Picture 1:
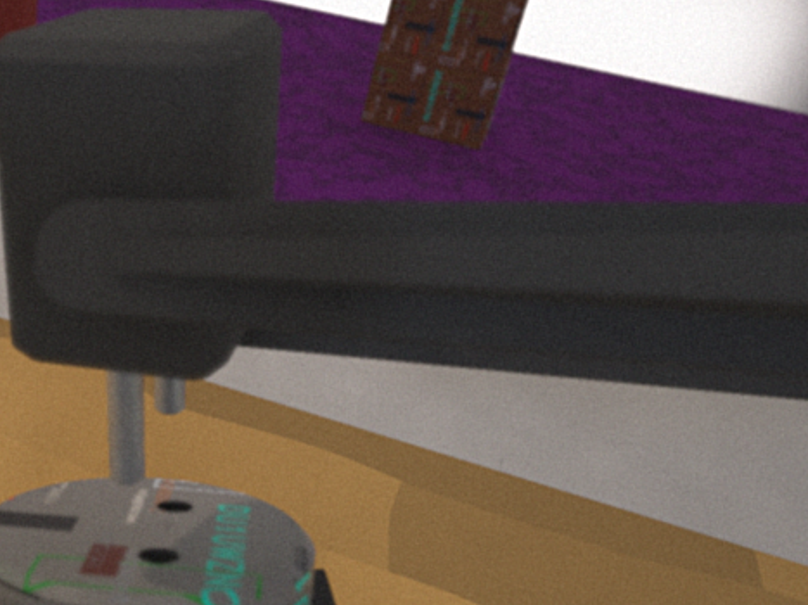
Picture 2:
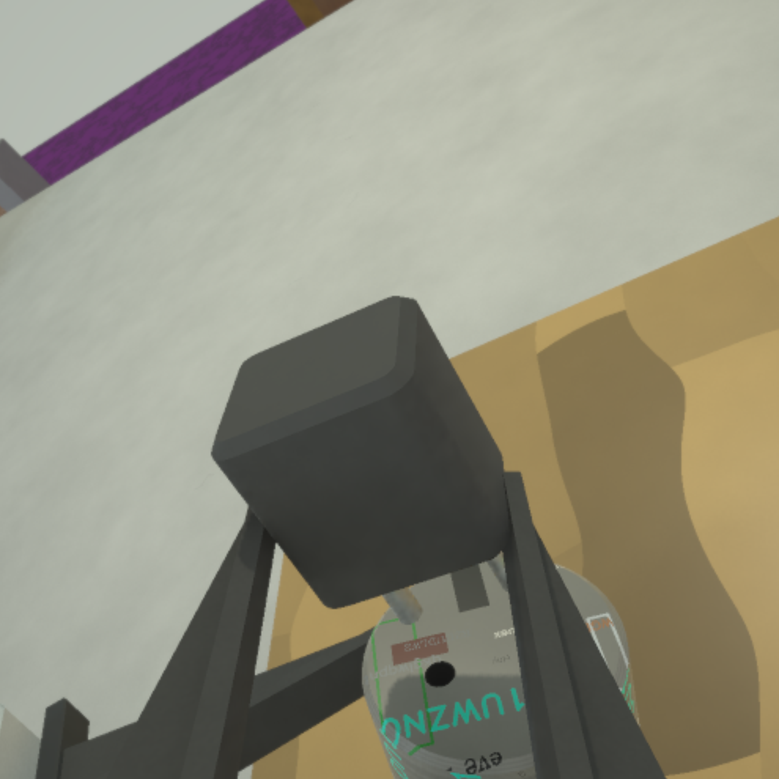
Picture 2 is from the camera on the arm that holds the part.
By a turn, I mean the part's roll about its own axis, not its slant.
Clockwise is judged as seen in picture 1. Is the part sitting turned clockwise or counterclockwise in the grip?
Clockwise
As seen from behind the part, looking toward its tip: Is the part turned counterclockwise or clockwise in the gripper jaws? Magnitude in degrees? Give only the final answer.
Clockwise, 3°
